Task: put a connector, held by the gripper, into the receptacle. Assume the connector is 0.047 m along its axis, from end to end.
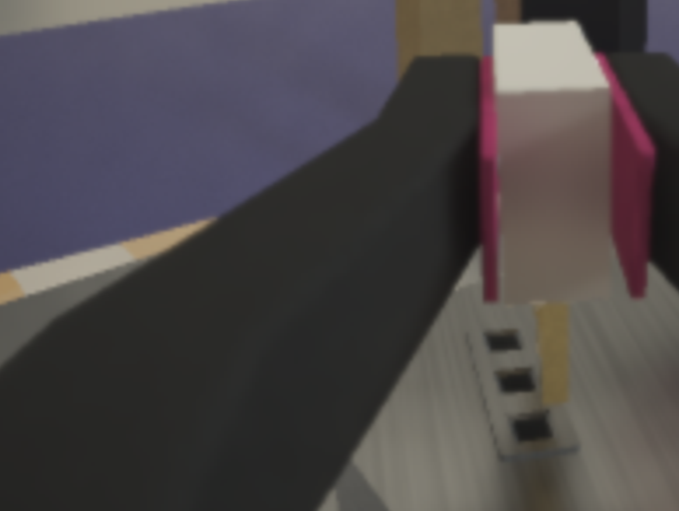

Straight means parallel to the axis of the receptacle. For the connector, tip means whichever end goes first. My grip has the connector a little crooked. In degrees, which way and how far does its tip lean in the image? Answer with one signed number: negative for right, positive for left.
-2°
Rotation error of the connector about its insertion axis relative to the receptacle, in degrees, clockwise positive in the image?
+9
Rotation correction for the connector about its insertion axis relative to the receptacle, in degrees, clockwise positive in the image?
-9
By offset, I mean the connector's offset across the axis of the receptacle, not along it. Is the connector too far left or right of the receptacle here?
right
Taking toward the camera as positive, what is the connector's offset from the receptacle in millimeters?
2.0 mm
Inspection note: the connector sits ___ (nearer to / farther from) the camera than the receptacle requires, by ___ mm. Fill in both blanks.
Nearer to, 2.0 mm
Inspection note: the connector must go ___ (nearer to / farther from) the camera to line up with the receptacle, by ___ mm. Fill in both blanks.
Farther from, 2.0 mm
